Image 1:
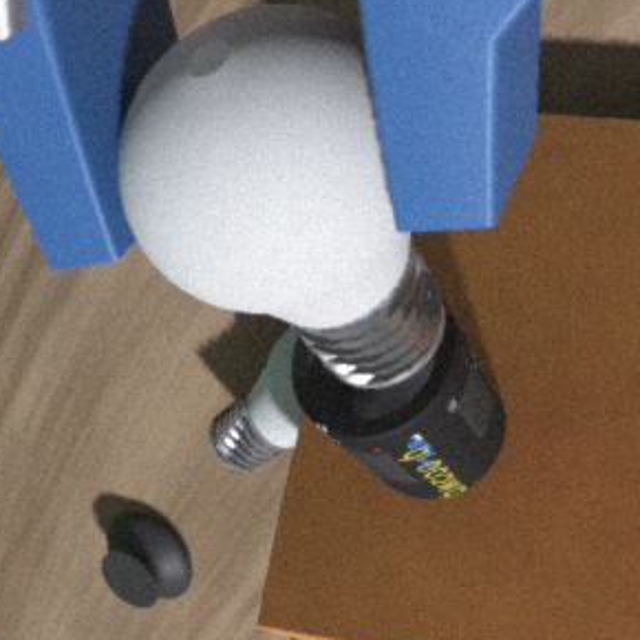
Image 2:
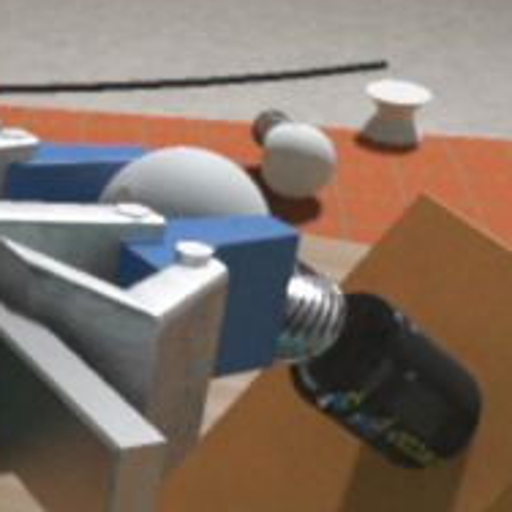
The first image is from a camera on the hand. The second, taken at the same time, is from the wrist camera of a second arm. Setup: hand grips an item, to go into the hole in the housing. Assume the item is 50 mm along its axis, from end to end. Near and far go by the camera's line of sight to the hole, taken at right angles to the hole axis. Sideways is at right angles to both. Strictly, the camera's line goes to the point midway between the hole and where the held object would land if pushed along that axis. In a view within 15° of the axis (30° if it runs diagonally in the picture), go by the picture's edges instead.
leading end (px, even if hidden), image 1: [382, 329]
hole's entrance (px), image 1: [371, 353]
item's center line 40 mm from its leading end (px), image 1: [252, 128]
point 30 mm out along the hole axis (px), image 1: [280, 244]
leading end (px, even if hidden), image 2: [307, 322]
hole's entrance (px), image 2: [343, 348]
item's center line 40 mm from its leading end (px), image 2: [162, 225]
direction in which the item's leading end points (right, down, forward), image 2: [0.70, 0.40, 0.59]
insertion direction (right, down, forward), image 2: [0.67, 0.44, 0.60]
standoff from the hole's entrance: 7 mm
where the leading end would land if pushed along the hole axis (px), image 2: [328, 339]
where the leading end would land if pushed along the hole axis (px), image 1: [400, 352]
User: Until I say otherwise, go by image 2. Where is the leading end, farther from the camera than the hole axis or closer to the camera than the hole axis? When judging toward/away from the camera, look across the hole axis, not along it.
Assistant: farther
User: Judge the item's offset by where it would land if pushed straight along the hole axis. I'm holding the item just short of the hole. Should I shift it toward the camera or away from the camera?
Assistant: I should shift it toward the camera.
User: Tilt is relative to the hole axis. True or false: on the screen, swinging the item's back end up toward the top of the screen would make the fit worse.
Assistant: False
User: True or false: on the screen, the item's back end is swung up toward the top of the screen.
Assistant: False
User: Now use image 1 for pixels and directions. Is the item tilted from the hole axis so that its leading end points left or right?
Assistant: left
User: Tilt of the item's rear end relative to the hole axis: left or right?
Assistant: right
